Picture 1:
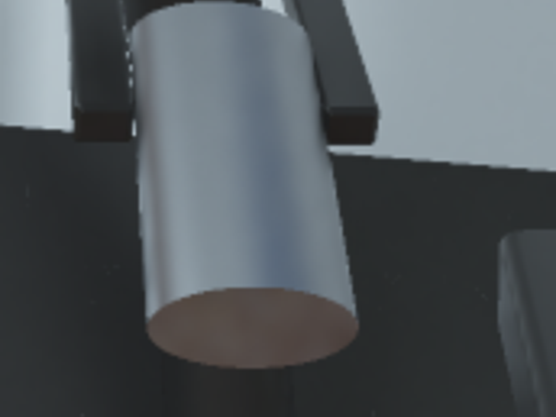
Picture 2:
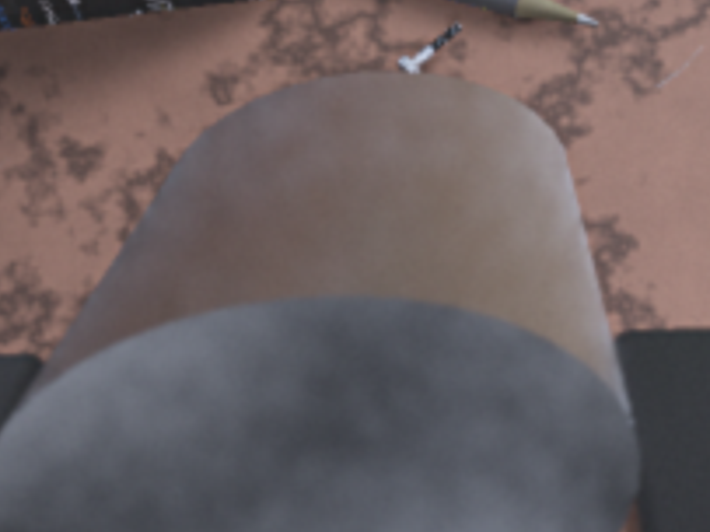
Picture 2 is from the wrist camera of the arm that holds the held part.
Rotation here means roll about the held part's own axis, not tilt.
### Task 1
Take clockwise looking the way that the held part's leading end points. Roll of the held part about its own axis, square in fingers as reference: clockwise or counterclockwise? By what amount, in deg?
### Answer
Counterclockwise, 4°
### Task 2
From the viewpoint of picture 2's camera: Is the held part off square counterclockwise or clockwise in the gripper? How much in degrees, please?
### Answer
Counterclockwise, 4°
